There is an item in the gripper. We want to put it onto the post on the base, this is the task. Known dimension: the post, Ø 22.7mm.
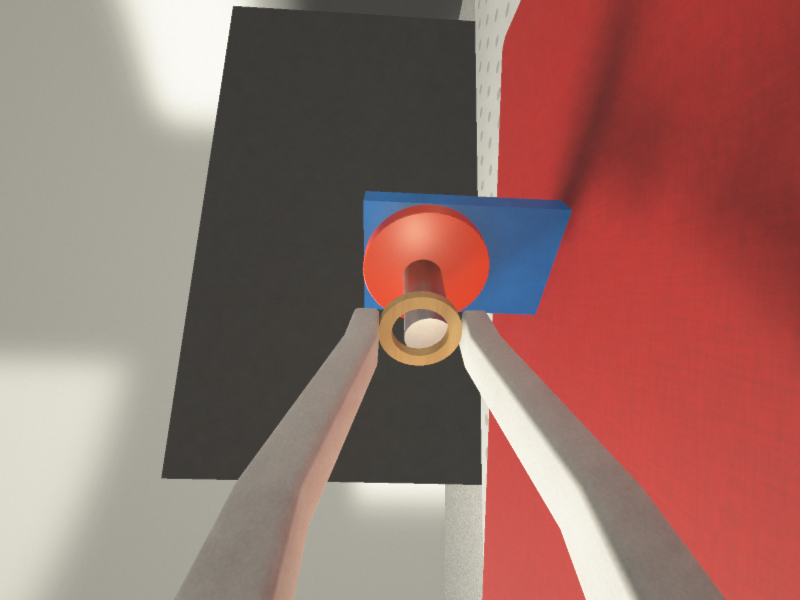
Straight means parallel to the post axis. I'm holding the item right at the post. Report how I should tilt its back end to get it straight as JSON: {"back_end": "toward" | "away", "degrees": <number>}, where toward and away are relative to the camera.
{"back_end": "away", "degrees": 5.2}
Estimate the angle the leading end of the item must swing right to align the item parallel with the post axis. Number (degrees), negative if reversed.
0.9
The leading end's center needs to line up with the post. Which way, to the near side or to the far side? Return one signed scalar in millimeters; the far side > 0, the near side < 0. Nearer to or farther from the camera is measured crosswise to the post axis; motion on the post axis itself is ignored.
15.3
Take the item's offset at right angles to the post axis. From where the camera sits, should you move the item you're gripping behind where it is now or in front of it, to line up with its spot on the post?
Behind
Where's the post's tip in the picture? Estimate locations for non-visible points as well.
(428, 337)
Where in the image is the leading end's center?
(419, 326)
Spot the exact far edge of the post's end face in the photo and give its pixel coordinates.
(430, 355)
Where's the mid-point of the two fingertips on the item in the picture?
(419, 327)
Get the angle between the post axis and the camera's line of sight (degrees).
42.2°
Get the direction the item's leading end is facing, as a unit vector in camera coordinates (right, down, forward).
[-0.01, -0.51, 0.86]
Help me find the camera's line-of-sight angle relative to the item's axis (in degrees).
35.1°
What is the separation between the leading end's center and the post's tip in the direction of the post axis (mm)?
9.4 mm
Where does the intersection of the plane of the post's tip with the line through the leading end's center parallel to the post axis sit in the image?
(418, 312)
